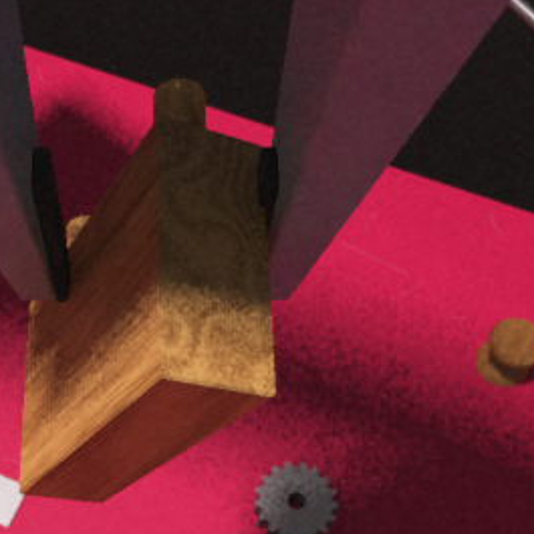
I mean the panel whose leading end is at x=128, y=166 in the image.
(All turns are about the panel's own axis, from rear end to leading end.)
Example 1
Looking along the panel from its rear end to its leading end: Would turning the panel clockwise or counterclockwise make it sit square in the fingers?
counterclockwise
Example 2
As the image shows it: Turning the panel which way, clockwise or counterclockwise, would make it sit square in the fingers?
counterclockwise
